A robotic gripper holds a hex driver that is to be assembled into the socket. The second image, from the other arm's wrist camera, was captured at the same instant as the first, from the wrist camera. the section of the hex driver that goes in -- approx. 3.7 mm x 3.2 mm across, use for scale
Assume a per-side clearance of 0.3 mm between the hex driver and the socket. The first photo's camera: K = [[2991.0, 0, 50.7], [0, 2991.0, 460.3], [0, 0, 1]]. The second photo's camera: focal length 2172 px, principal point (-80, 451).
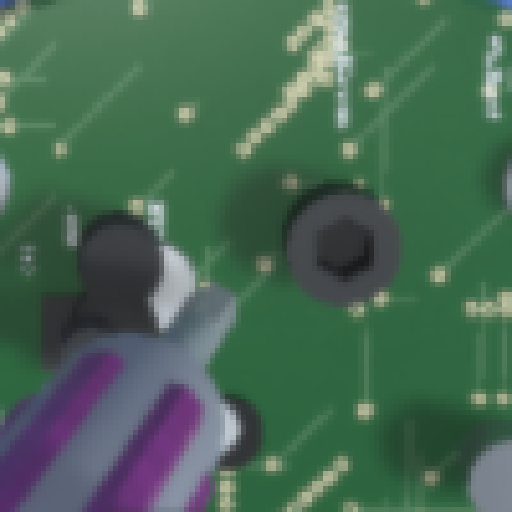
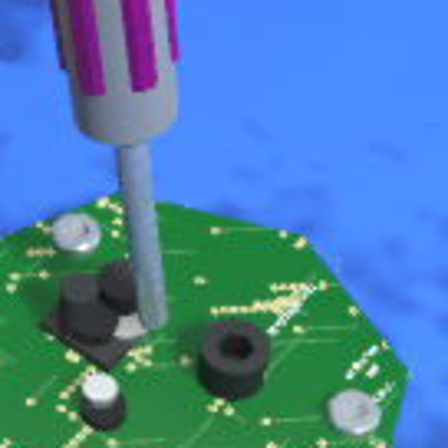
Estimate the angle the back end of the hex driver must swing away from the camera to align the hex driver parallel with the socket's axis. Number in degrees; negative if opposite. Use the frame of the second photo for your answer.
-4
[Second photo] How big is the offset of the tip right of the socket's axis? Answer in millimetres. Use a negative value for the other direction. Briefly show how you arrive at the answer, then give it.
Tip at (153, 321), socket at (235, 346)
Gap along the axis ≈ 0.7 mm
Pushed straight in, it lands at (152, 324)
Its miss has a component of 85.2 px left
Scale that way ≈ 8.44 px/mm
Offset = 85.2 / 8.44 = 10.1 mm
Answer: -10.1
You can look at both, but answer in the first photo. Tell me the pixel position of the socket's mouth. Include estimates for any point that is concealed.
(344, 250)
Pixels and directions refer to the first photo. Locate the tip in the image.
(213, 305)
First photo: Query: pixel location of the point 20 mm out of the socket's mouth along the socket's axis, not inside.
(373, 306)
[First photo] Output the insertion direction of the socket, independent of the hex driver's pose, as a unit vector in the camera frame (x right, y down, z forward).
[0.00, -0.25, 0.97]
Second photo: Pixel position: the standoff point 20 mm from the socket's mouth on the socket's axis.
(256, 237)
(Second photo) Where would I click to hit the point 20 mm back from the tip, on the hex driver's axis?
(137, 198)
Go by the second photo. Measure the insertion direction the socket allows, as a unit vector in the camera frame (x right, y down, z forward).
[0.00, 0.56, 0.83]
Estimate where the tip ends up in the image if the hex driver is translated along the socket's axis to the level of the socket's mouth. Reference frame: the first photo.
(213, 303)
